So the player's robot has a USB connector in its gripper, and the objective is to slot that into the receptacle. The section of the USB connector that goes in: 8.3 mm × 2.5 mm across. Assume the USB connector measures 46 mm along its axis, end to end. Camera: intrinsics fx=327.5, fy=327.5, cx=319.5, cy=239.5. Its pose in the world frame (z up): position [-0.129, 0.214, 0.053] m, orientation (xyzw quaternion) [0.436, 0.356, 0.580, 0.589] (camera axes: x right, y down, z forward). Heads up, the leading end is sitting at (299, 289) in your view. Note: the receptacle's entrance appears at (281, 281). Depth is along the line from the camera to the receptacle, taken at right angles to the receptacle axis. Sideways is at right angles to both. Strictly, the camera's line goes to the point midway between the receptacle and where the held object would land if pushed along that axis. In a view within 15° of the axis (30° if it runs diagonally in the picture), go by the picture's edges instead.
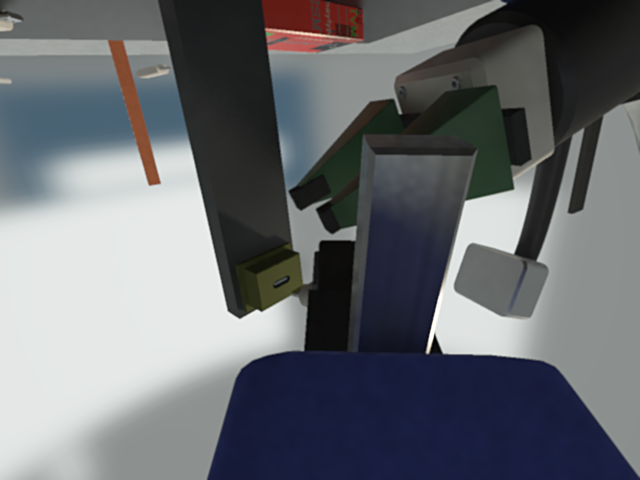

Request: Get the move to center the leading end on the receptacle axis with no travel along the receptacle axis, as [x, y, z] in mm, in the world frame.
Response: [-0.3, -0.2, -0.5]

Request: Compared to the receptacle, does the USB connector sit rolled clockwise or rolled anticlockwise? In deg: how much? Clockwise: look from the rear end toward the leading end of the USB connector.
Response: Anticlockwise, 2°

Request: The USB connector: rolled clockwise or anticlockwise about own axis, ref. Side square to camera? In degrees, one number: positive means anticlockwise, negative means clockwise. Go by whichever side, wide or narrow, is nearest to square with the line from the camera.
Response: +35

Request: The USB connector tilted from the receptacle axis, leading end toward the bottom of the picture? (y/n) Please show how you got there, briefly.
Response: Leading end at (299, 289)
10 mm back along its center line: (316, 293)
If it were straight, that would be at (317, 298)
The difference has a component of 3.7 px toward the top of the picture
At about 2.77 px/mm, that's 3.7 / 2.77 = 1.3 mm
Its rear end leans asin(1.3 / 10) = 7° that way, so its leading end points toward the bottom of the picture
Final answer: Yes

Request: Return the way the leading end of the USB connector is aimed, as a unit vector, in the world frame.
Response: [0.64, -0.74, 0.20]

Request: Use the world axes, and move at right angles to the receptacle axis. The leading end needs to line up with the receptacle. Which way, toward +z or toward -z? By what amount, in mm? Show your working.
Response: Move toward the bottom of the picture ≈ -0.1 mm, along [-0.52, -0.43, 0.74]
Move further from the camera ≈ -0.6 mm, along [0.57, 0.47, 0.67]
z: -0.1 × 0.74 + -0.6 × 0.67 = -0.5 mm
Final answer: -z, 0.5 mm

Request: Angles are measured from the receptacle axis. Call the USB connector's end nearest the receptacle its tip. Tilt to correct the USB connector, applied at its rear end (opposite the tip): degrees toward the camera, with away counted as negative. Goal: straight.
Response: -9°

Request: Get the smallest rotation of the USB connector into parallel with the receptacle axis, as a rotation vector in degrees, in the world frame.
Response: [9, 7, -1]
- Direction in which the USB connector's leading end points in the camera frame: [-0.67, -0.02, 0.74]
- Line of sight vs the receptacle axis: 44°
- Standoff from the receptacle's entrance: 9.9 mm
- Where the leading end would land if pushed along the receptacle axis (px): (282, 282)
